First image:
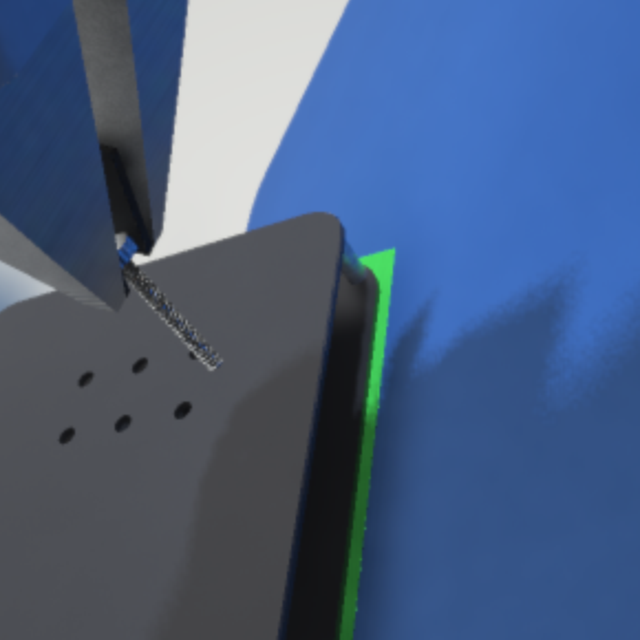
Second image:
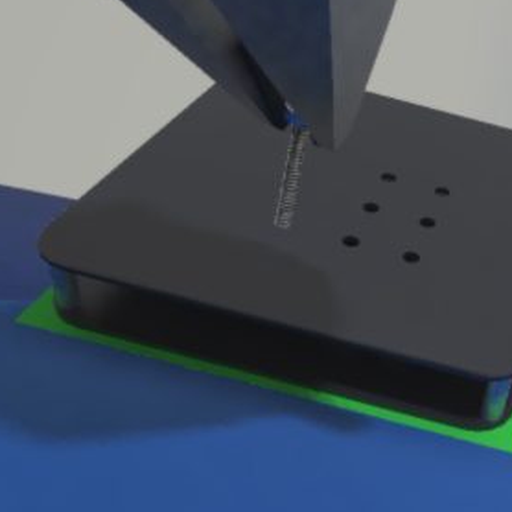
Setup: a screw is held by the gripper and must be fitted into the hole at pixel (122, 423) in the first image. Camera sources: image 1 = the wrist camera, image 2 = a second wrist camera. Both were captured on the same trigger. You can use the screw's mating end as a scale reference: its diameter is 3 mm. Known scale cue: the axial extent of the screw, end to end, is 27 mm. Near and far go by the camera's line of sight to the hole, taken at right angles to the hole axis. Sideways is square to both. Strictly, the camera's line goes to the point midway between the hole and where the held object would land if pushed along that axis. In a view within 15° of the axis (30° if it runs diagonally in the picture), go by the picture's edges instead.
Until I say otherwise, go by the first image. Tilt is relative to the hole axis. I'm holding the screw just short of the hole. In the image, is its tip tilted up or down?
Down
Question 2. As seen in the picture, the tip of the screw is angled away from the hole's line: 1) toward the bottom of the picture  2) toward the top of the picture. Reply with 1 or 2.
1
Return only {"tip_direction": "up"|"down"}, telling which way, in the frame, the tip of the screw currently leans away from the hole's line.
{"tip_direction": "down"}
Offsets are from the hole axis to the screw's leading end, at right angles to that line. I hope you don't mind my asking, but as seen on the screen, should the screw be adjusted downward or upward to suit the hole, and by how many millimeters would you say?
Downward, 20.1 mm
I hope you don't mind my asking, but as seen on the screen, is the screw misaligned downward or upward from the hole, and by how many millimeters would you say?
Upward, 20.1 mm
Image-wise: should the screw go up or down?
Down
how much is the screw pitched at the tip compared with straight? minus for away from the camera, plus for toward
+9°
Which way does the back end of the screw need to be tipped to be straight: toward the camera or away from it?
The back end needs to be tipped toward the camera.
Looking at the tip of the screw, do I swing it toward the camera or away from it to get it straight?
Away
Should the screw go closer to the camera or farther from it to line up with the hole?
Farther
